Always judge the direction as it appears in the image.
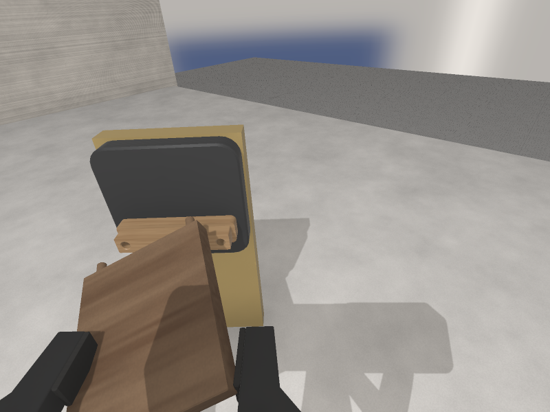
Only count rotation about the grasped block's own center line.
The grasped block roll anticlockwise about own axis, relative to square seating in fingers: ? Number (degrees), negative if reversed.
18.4
